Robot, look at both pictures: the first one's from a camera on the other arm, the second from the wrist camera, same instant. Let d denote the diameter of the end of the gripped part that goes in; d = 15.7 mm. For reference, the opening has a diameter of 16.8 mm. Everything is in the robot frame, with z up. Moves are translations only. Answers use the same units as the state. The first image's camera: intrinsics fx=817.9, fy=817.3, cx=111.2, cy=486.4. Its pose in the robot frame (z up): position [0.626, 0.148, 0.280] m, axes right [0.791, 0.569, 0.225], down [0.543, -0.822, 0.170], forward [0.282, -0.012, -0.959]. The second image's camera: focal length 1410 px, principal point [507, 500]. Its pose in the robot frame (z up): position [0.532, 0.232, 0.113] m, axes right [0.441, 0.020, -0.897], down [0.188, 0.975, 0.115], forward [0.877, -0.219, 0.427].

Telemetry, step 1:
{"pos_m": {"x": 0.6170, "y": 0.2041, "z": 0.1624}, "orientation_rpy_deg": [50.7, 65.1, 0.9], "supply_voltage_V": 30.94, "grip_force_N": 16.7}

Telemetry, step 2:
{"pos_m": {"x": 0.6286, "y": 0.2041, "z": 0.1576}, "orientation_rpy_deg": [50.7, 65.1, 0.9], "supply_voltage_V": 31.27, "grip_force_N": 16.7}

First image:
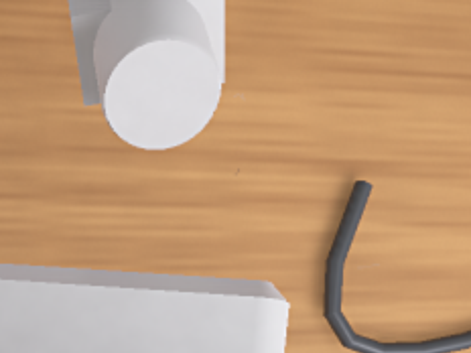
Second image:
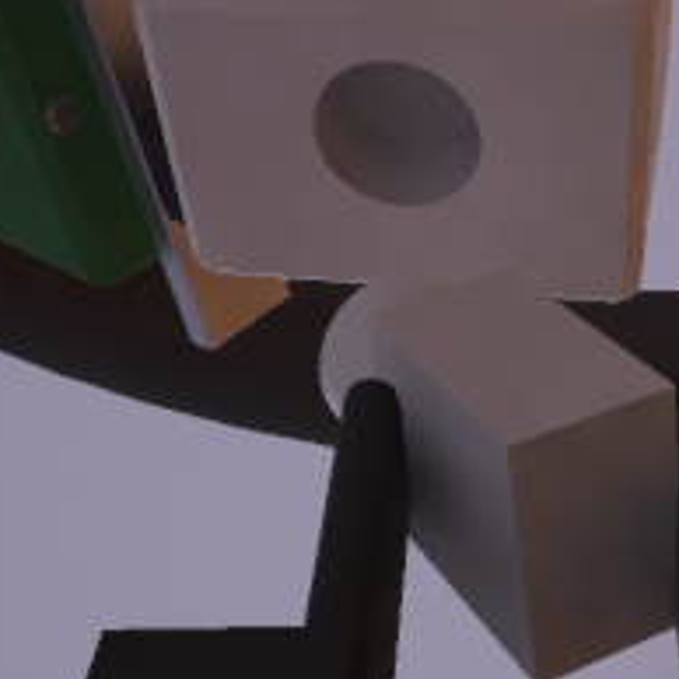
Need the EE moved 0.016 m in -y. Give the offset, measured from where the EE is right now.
{"x": 0.0000, "y": -0.0160, "z": 0.0000}
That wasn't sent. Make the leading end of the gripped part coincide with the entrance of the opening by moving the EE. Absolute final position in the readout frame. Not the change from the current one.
{"x": 0.6375, "y": 0.1783, "z": 0.1632}
